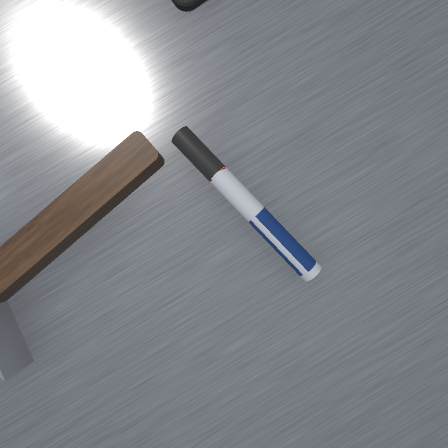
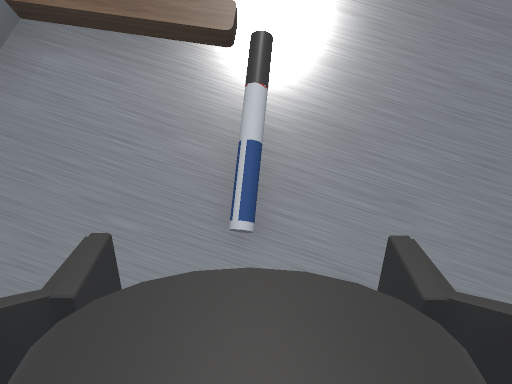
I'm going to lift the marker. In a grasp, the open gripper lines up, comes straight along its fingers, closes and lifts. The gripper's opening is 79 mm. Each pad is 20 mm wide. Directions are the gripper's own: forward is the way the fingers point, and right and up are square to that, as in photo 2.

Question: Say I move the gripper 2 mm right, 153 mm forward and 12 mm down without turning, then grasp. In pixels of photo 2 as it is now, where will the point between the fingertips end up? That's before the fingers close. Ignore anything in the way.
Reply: [254, 134]

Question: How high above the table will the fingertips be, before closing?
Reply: 14 mm

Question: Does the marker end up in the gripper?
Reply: Yes.
